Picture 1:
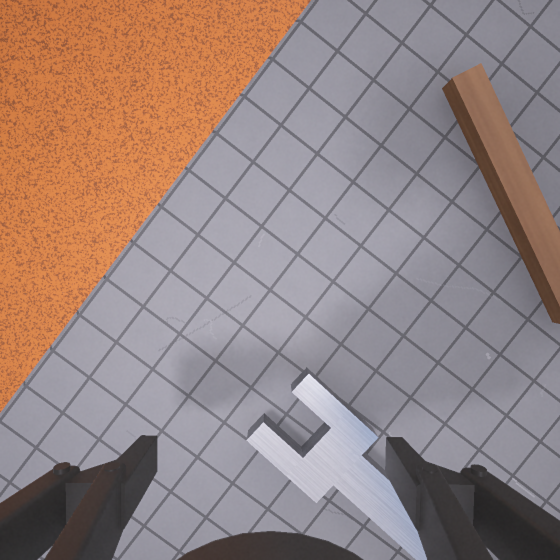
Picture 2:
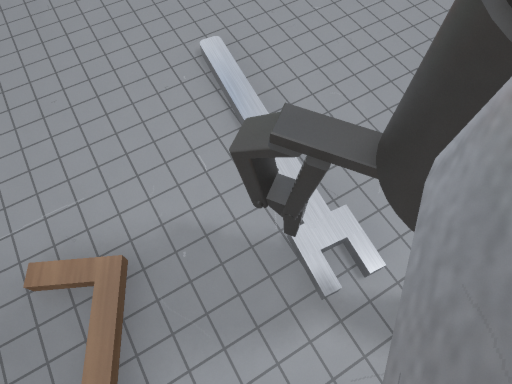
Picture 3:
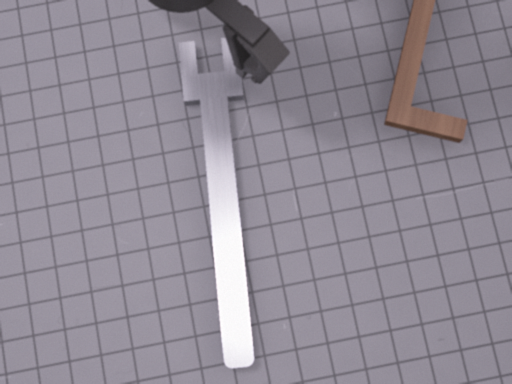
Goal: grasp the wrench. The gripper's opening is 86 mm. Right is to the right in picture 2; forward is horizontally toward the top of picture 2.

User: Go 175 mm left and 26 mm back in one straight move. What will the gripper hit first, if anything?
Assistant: Nothing
